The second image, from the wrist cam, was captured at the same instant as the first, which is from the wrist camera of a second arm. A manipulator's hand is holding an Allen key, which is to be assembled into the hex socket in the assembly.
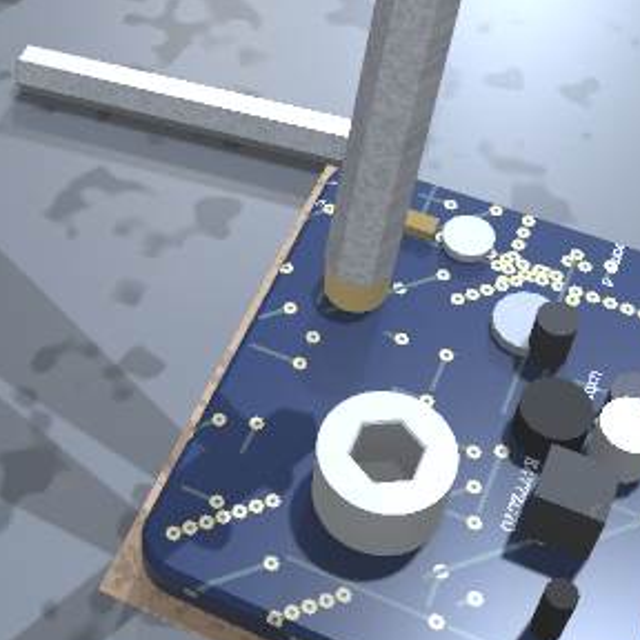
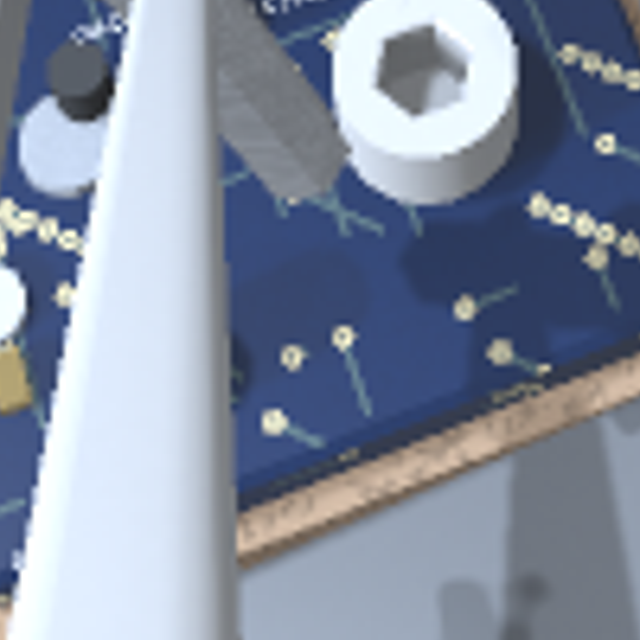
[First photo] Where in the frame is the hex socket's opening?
x=387, y=451
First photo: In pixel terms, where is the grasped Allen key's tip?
x=357, y=266
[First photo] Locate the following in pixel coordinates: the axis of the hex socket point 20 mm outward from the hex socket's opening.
x=408, y=337
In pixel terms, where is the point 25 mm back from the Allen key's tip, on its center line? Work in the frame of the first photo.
x=406, y=52
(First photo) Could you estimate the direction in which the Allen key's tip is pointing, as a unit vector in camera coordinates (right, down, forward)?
[-0.03, 0.73, 0.68]
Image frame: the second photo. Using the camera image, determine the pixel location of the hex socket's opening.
x=423, y=67
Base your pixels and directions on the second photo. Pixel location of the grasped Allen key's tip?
x=305, y=156
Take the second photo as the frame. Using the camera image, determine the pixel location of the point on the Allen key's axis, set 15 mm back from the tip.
x=243, y=79
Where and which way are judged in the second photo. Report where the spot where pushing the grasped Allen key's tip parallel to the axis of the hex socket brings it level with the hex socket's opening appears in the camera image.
x=318, y=222
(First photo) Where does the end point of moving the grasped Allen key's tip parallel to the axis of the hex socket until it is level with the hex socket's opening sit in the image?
x=348, y=337
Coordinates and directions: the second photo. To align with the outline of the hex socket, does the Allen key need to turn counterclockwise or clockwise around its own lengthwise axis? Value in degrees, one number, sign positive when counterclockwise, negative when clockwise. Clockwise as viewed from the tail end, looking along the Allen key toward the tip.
21
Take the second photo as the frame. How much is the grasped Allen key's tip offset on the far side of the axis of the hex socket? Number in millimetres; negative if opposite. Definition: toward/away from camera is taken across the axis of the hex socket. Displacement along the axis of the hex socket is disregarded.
-10.0
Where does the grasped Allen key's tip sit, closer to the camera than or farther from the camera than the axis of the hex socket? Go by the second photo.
Closer
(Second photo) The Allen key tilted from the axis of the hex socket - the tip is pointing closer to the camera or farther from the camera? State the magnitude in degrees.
Farther, 1°
